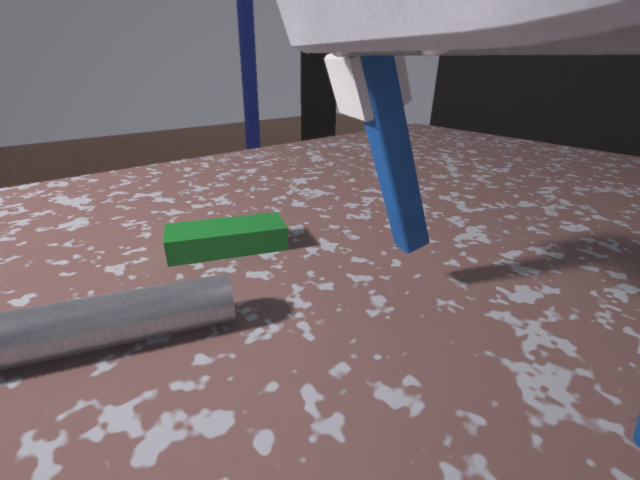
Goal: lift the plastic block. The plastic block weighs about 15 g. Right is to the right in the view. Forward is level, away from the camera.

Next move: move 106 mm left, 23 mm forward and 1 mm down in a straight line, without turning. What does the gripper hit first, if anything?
Nothing
